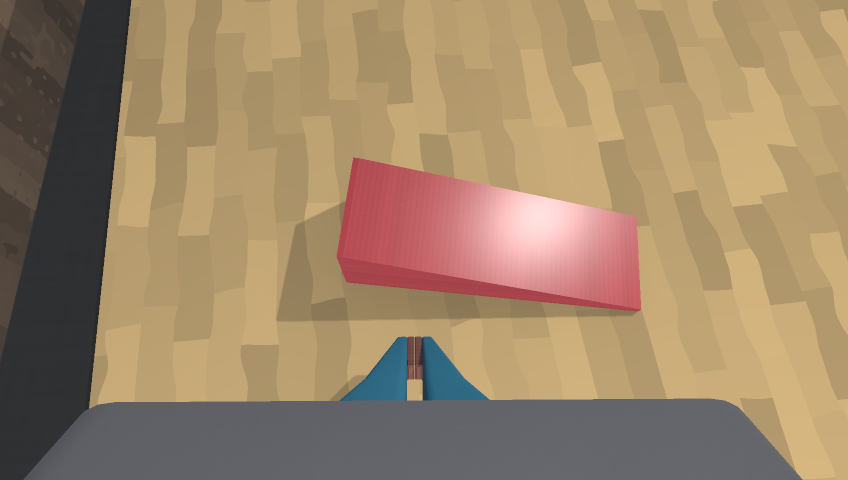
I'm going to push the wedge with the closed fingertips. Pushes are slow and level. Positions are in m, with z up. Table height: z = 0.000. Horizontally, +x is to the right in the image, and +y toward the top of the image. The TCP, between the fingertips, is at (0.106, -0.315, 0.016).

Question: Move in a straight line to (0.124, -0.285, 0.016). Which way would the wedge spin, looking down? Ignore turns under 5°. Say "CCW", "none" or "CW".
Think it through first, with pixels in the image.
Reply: The push goes from (414, 342) to (471, 253).
In the image, it goes mostly up.
The center of mass is at (458, 237). Projected to the push's height, it's at (459, 230).
The push's line passes right of the center of mass.
Pushing up, right of the center of mass, turns it counterclockwise.
Answer: CCW

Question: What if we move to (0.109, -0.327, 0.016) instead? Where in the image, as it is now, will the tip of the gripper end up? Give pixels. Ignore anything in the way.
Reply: (425, 380)
